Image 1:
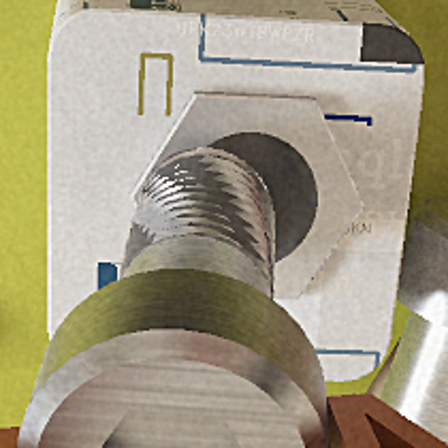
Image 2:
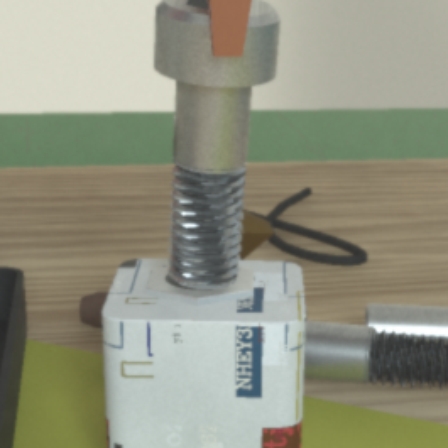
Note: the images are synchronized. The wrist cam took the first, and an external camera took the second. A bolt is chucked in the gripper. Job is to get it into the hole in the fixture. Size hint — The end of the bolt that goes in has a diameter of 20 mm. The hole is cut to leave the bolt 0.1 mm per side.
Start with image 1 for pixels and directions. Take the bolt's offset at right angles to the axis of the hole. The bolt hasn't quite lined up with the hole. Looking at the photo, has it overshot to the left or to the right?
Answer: It has overshot to the left.

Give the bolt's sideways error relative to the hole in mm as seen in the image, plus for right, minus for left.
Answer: -6.4 mm

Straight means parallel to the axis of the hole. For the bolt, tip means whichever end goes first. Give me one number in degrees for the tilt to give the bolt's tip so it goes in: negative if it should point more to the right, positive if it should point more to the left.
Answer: +7°

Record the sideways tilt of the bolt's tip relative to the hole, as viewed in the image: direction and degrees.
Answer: Right, 7°

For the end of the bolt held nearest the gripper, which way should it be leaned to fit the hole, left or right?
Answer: right
